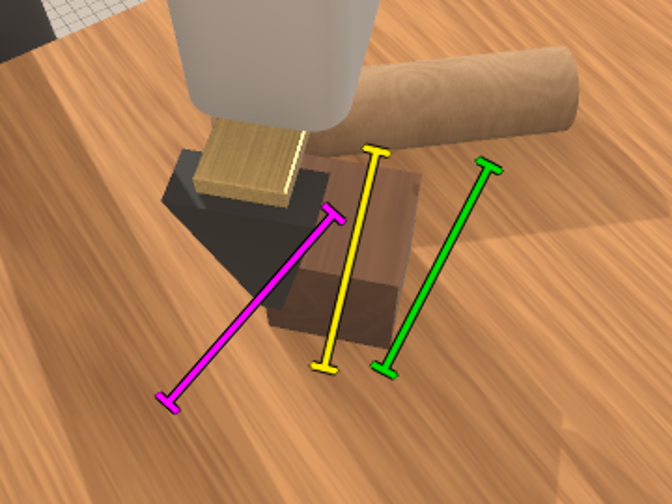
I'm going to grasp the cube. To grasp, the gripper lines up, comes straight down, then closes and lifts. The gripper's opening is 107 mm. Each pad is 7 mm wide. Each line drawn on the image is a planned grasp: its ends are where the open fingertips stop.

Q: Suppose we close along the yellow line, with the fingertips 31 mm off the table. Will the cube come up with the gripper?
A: Yes.
